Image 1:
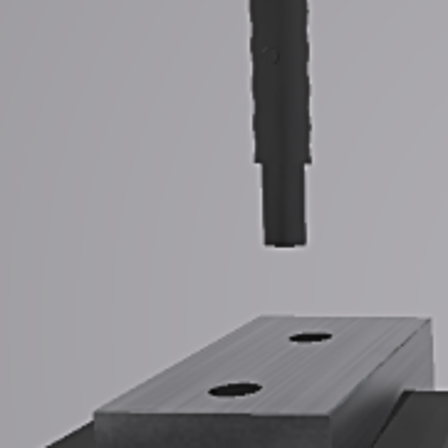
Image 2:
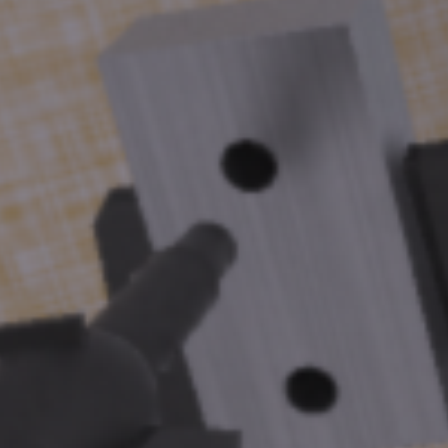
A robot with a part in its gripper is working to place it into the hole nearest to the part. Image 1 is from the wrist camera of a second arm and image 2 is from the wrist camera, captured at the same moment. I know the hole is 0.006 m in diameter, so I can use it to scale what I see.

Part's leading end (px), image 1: (285, 245)
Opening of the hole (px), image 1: (310, 337)
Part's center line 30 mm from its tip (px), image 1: (279, 26)
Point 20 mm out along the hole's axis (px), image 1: (300, 201)
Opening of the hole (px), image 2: (249, 166)
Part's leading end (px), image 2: (210, 247)
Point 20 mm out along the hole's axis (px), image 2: (199, 236)
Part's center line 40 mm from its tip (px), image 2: (84, 397)
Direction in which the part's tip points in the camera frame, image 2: [0.01, -0.34, 0.94]
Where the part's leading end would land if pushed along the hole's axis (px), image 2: (244, 197)
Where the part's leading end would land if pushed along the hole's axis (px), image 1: (292, 342)
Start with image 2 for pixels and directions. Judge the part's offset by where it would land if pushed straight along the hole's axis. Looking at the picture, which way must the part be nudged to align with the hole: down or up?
Up
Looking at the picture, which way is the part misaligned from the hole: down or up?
Down
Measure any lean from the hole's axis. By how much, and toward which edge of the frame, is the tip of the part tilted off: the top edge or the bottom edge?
4° toward the bottom edge
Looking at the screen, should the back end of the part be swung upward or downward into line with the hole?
downward
